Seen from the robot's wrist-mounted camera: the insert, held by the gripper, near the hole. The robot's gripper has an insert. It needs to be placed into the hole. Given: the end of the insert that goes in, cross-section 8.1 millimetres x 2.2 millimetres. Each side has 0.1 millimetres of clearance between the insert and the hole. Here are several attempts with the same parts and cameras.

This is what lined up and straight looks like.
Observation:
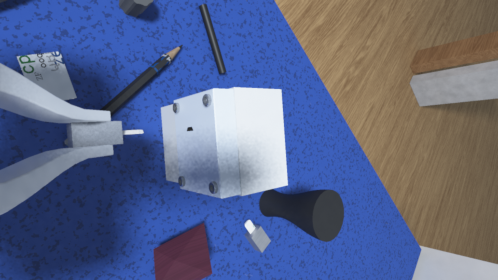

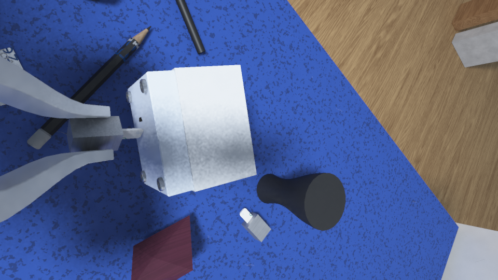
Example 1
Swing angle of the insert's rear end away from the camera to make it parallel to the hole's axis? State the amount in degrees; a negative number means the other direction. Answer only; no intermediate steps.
7

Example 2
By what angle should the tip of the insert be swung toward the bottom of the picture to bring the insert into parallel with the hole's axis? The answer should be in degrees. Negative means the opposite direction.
-6

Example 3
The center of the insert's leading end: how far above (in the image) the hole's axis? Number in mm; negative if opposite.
-7

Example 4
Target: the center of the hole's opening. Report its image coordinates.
[140, 119]

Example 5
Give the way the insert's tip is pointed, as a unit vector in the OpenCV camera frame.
[0.78, -0.07, 0.62]
